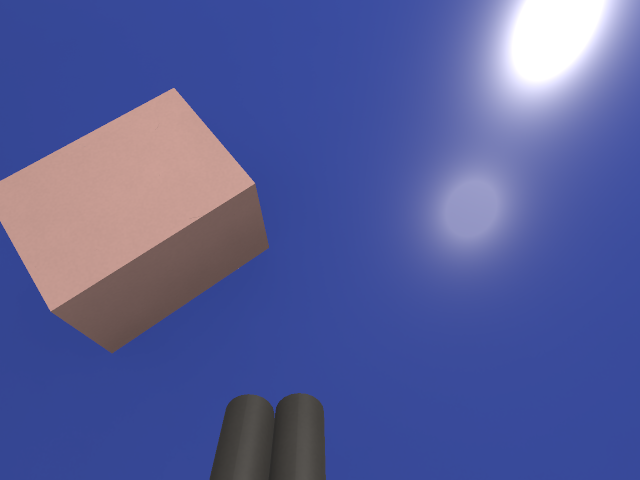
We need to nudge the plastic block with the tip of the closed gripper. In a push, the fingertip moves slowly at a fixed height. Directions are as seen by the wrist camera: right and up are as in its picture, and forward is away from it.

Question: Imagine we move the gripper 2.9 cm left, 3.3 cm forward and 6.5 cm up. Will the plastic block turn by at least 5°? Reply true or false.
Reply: true

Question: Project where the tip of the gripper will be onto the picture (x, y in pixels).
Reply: (180, 140)

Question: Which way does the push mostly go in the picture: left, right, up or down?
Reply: up

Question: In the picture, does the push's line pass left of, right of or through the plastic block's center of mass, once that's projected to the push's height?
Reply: Right of it
